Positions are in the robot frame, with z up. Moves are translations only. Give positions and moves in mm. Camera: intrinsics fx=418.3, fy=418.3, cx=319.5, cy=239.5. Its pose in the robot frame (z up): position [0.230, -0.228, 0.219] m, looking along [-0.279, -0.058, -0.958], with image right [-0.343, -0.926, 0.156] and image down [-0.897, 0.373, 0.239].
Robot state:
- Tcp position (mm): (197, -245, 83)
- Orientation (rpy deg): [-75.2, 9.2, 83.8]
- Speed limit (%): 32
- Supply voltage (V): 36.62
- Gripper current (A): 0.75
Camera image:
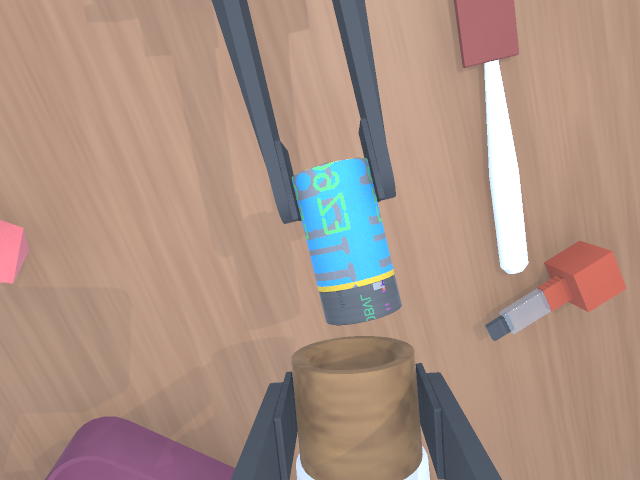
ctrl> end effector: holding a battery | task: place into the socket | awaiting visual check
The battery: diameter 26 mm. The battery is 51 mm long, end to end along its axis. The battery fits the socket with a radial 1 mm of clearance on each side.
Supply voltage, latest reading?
36.62 V
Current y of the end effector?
-245 mm
